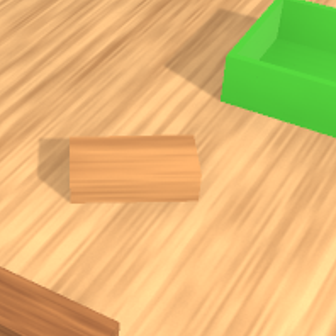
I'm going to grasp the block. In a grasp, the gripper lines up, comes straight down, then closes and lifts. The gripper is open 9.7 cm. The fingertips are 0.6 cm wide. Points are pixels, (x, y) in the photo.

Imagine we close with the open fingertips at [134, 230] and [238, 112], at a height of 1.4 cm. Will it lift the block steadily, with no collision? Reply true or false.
false
